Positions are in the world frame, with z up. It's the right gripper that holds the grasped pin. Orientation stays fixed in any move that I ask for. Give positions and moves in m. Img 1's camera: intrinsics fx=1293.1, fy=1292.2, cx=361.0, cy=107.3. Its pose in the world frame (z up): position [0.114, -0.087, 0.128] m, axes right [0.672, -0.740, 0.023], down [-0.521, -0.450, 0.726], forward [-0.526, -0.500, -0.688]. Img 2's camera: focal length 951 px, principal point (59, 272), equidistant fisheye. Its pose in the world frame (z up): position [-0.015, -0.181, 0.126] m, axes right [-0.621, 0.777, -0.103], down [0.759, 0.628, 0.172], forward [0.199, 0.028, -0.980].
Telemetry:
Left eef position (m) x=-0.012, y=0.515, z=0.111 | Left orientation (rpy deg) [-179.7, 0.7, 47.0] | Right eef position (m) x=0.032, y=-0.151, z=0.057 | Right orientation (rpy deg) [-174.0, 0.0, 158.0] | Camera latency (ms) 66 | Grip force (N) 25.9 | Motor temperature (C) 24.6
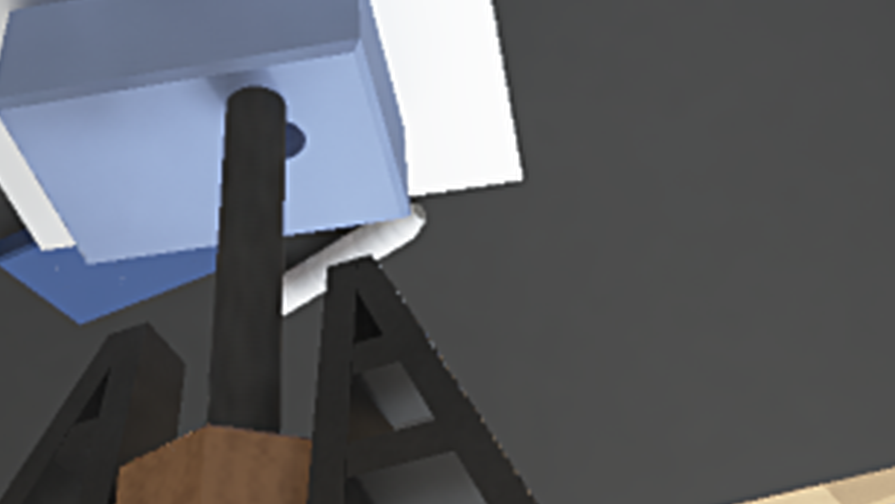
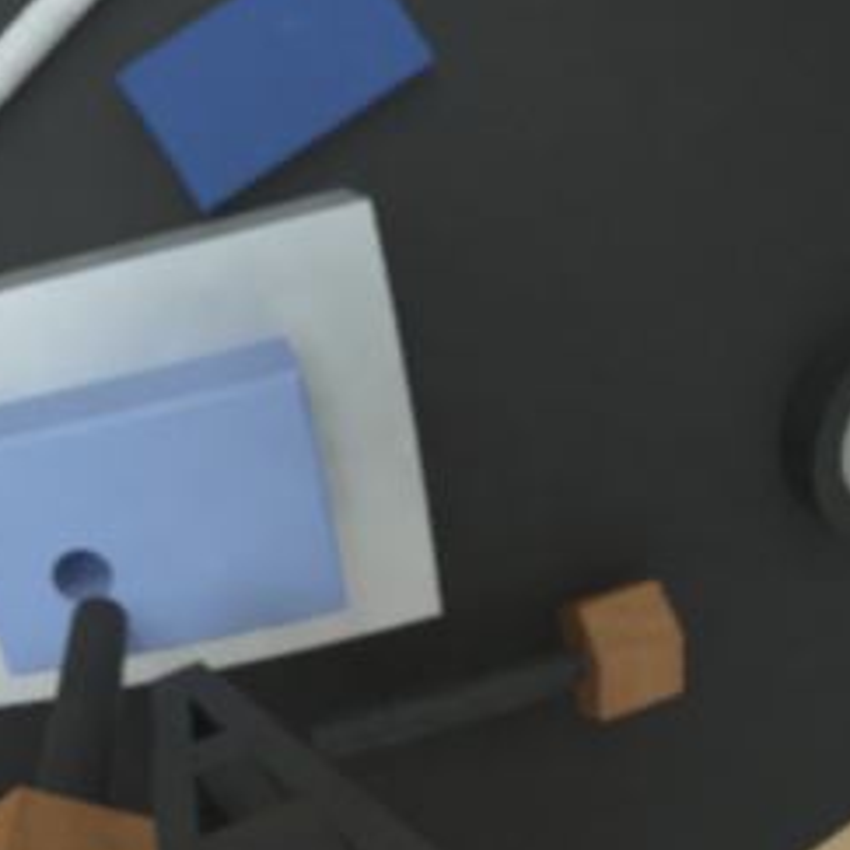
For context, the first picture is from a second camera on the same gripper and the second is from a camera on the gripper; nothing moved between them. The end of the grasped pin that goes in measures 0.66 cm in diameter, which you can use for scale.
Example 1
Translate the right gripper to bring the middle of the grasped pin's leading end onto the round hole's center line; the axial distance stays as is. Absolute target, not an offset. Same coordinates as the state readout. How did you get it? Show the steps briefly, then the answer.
Now at x=0.032, y=-0.151, z=0.057
Move by x=-0.003, y=-0.005, z=0.000
x: 0.032 - 0.003 = 0.029
y: -0.151 - 0.005 = -0.156
z: 0.057 + 0.000 = 0.057
Answer: x=0.029, y=-0.156, z=0.057
